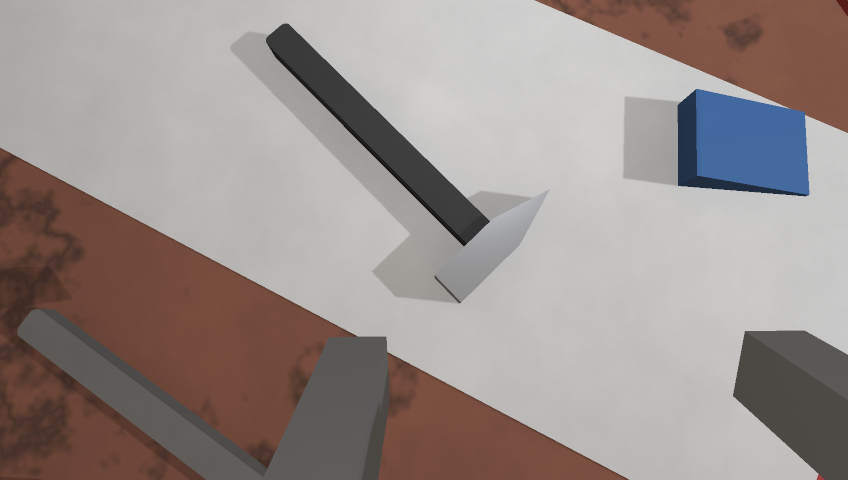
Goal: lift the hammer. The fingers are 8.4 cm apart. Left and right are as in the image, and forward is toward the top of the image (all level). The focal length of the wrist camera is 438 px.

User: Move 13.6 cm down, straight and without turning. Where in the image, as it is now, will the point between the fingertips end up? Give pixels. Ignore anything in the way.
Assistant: (490, 337)

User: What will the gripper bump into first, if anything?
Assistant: Nothing

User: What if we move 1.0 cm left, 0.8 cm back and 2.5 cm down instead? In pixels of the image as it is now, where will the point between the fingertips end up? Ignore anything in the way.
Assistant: (504, 381)

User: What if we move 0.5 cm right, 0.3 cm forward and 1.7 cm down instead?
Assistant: (560, 347)
